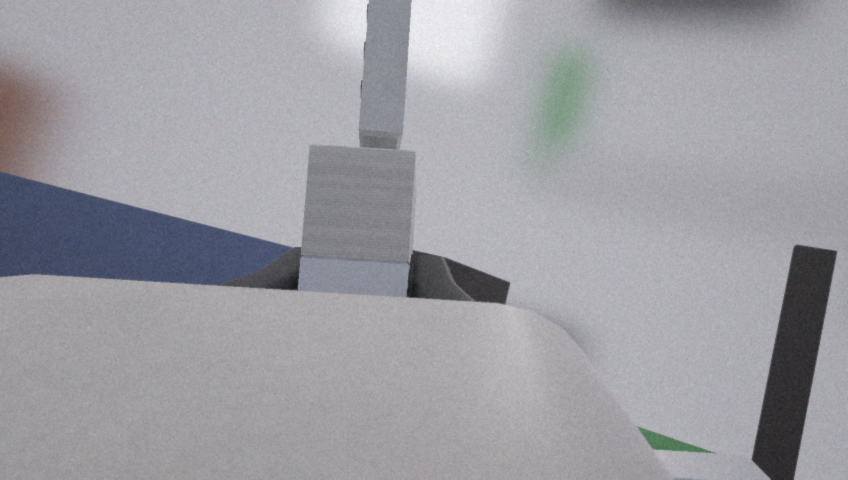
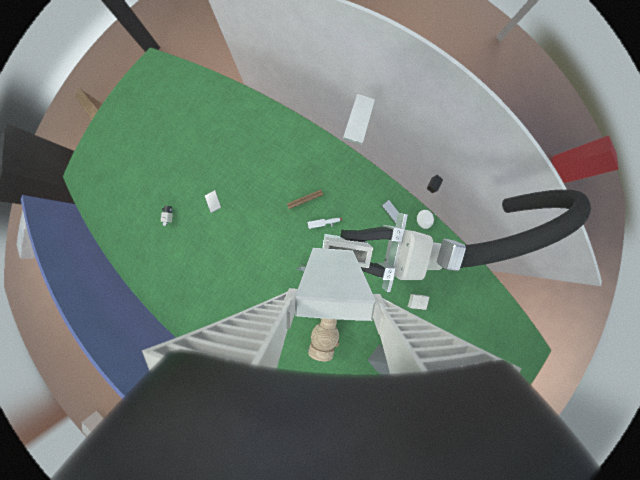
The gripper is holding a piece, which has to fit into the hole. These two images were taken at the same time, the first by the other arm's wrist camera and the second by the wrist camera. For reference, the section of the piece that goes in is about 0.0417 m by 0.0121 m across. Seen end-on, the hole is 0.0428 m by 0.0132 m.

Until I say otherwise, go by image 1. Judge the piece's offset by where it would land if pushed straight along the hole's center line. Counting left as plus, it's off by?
-1 mm

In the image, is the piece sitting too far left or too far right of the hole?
Right
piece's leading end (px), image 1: (379, 156)
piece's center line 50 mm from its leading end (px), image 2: (333, 268)
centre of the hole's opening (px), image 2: (347, 254)
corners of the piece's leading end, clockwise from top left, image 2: (314, 248), (351, 251), (350, 260), (313, 257)
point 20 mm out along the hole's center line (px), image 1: (378, 101)

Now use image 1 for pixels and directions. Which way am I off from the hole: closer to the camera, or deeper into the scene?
Deeper into the scene.
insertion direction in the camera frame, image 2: [0.00, -0.17, 0.99]
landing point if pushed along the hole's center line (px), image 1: (377, 183)
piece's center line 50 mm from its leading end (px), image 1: (389, 8)
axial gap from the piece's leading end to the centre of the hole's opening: 9 mm
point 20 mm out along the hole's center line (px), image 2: (350, 259)
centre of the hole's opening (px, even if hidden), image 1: (373, 171)

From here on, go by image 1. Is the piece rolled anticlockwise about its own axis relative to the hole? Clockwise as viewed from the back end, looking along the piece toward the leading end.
yes

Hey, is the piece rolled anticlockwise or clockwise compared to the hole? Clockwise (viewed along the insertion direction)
anticlockwise

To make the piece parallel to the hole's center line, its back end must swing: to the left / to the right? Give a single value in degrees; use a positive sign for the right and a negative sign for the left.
0
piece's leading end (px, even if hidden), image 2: (332, 254)

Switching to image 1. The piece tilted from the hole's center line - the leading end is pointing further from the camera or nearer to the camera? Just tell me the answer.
nearer

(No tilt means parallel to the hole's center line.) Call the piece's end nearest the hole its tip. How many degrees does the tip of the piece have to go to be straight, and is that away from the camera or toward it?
3°, away from the camera
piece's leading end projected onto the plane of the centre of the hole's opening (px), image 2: (332, 252)
